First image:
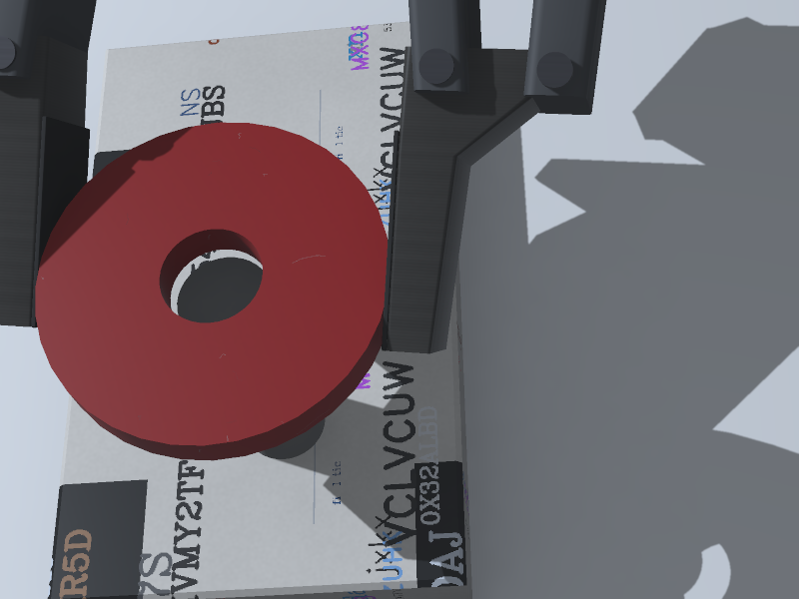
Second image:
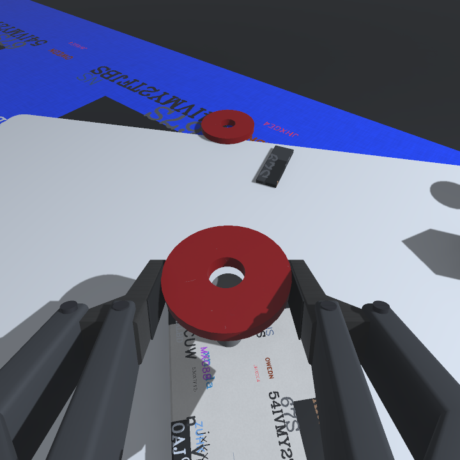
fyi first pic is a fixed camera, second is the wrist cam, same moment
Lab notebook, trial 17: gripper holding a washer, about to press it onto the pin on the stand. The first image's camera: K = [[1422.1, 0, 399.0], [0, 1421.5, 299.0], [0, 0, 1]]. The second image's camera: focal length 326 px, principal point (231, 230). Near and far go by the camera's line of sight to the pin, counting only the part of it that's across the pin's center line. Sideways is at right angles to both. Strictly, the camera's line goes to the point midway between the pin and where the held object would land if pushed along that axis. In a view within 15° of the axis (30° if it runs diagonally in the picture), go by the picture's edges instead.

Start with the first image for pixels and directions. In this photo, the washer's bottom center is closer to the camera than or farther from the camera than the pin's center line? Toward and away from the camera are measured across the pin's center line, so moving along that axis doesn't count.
Closer
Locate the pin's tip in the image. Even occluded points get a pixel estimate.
(224, 299)
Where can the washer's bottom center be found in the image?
(220, 294)
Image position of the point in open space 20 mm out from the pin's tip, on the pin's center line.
(188, 225)
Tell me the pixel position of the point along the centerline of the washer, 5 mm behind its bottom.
(212, 278)
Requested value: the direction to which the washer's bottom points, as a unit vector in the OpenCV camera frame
[0.11, 0.43, 0.90]
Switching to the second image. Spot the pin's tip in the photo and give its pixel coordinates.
(228, 288)
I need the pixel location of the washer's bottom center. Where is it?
(226, 281)
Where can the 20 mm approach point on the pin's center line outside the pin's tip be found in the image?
(227, 258)
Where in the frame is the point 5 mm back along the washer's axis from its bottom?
(226, 273)
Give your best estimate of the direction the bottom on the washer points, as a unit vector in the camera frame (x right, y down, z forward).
[0.03, 0.68, 0.73]
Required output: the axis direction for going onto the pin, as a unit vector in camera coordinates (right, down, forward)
[0.00, 0.65, 0.76]
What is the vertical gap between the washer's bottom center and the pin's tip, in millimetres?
3.4 mm
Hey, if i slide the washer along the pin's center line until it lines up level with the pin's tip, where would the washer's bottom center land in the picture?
(226, 285)
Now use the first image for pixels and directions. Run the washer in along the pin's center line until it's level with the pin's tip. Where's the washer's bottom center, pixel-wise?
(226, 306)
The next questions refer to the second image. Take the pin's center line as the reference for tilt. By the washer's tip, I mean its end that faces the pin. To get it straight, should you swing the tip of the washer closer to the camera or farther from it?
farther
